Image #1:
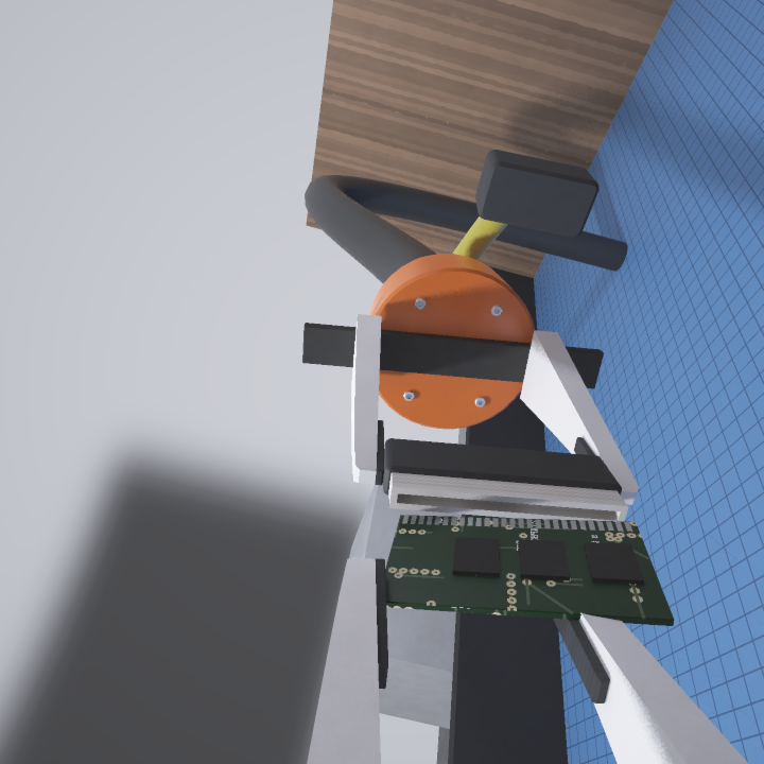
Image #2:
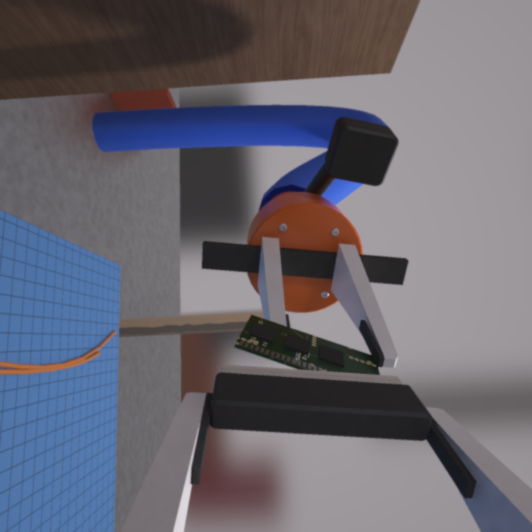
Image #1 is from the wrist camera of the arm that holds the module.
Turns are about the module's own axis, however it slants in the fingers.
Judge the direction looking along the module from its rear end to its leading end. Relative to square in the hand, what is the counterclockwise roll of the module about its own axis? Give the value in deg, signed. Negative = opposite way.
11

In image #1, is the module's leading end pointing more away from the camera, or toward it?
away

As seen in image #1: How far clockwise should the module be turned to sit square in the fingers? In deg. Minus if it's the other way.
11

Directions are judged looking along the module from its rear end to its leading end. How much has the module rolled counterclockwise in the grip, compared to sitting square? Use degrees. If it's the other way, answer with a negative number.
11
